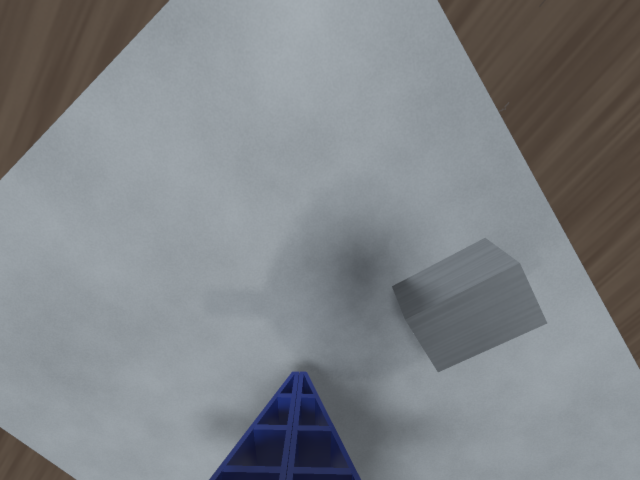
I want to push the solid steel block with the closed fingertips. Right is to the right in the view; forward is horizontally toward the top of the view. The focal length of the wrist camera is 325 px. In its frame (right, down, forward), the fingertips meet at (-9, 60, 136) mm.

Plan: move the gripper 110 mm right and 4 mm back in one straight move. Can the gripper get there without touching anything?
Yes

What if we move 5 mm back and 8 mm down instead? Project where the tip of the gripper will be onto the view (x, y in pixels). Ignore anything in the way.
(301, 376)
